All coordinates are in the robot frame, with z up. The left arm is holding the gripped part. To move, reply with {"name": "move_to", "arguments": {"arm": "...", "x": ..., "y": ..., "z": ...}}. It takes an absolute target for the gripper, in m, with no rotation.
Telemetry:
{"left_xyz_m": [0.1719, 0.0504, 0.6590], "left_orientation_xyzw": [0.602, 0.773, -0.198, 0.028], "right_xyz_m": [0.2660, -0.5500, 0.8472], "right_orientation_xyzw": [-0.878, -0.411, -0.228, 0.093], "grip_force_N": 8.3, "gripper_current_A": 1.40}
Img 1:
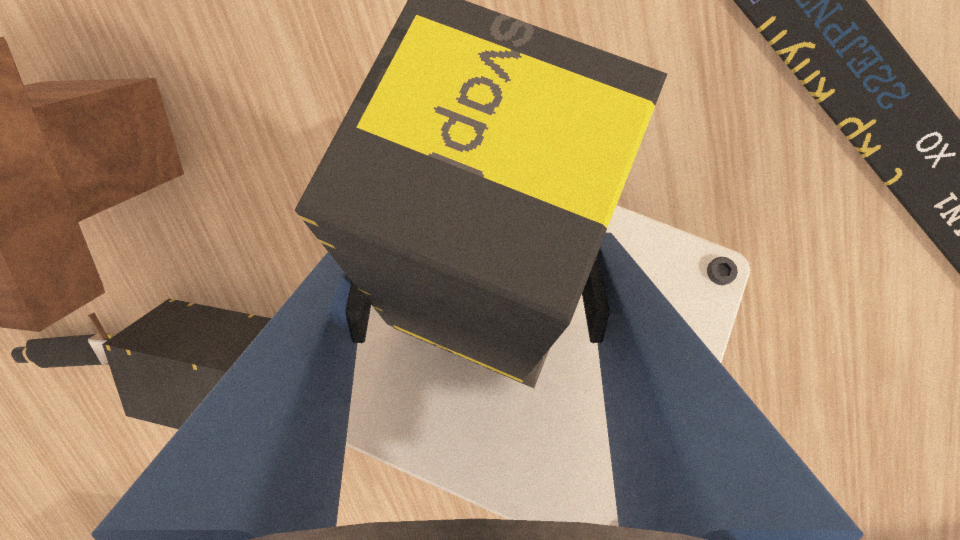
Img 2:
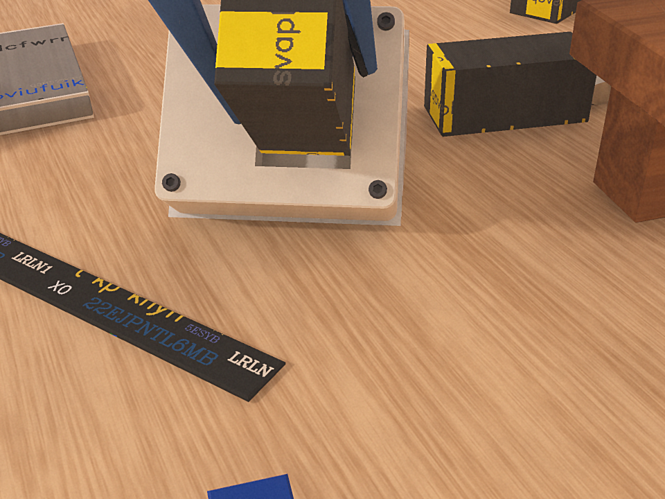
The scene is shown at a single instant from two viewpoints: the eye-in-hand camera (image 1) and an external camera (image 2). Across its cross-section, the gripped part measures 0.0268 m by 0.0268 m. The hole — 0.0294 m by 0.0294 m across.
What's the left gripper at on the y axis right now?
0.0504
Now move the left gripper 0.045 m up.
{"name": "move_to", "arguments": {"arm": "left", "x": 0.1719, "y": 0.0504, "z": 0.7040}}
